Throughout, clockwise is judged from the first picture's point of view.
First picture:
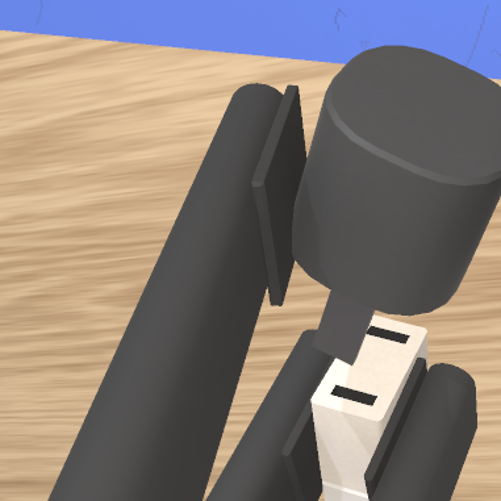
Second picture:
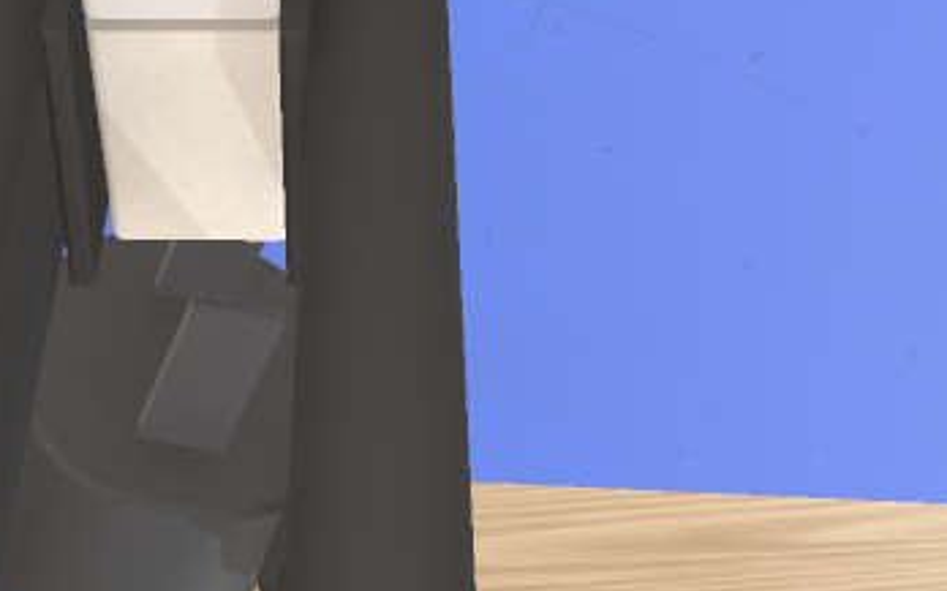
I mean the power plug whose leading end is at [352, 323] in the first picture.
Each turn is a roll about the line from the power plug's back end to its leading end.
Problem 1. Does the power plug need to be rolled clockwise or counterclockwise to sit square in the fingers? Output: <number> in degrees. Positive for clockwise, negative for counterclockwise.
-17

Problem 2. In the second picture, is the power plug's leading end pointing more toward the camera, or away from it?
Toward
